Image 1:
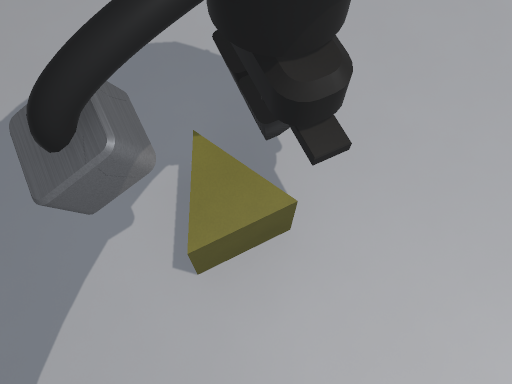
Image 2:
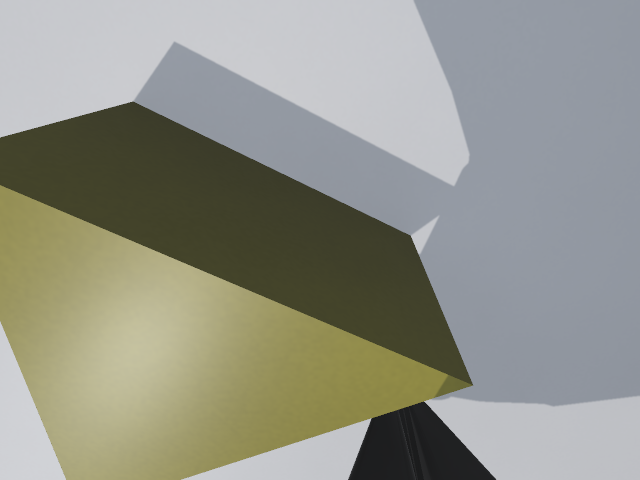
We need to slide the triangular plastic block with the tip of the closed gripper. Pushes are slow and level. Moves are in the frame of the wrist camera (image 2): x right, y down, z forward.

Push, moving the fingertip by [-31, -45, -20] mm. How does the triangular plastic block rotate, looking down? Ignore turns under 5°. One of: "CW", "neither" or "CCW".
CCW
